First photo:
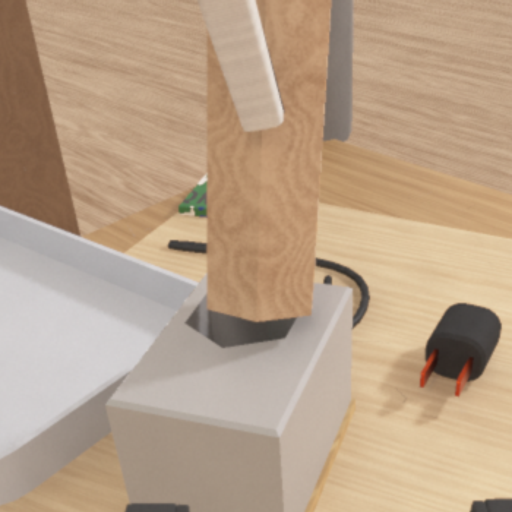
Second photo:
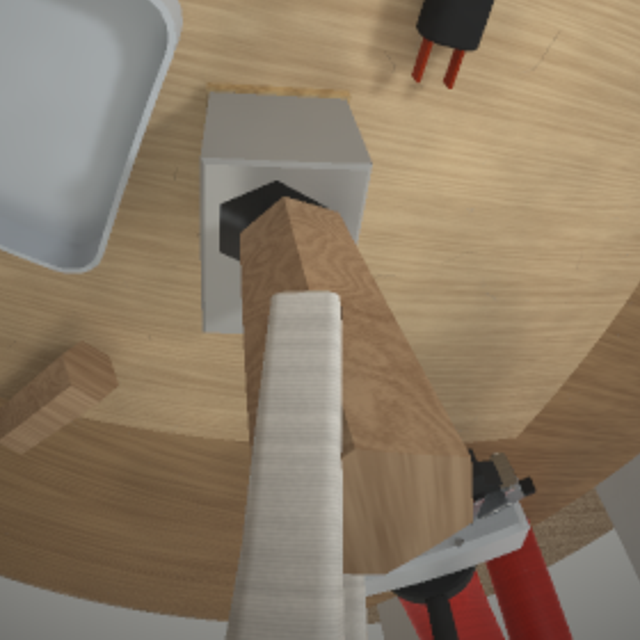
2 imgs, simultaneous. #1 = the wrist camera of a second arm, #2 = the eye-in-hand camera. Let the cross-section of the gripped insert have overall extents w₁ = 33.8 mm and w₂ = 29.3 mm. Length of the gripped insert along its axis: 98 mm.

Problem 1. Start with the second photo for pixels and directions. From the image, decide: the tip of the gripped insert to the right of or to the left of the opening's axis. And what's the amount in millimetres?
right, 6 mm
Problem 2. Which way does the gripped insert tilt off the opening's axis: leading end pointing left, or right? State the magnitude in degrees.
left, 2 degrees
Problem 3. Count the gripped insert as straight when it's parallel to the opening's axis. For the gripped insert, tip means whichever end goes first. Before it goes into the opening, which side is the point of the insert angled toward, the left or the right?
It's angled toward the left.
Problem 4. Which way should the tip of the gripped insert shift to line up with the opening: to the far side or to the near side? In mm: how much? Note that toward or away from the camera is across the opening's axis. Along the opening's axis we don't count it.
near side, 3 mm
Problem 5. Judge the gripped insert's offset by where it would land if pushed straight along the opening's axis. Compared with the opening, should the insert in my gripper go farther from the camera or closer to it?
It should go closer to the camera.
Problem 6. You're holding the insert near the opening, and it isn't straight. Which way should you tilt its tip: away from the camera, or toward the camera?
toward
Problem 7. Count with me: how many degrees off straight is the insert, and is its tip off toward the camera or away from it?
16 degrees, away from the camera.
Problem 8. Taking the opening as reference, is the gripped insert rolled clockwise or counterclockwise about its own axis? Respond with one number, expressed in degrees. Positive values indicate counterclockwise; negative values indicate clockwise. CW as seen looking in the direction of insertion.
15
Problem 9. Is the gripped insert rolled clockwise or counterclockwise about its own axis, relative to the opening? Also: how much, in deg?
counterclockwise, 15 degrees
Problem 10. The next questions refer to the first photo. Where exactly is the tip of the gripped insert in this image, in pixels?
[261, 303]
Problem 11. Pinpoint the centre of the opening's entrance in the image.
[244, 314]
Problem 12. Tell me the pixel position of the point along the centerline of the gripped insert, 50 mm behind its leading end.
[267, 118]
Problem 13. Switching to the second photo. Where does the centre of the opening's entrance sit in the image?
[272, 230]
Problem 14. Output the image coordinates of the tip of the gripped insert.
[295, 249]
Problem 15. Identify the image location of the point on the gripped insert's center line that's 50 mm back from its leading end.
[320, 344]
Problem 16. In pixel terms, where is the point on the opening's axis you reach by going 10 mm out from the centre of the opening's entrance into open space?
[274, 252]
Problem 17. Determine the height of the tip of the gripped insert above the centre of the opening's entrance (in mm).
6 mm
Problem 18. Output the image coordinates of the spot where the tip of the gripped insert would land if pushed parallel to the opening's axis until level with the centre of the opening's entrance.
[293, 236]
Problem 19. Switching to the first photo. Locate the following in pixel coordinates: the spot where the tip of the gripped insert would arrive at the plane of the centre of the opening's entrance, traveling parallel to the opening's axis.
[262, 320]
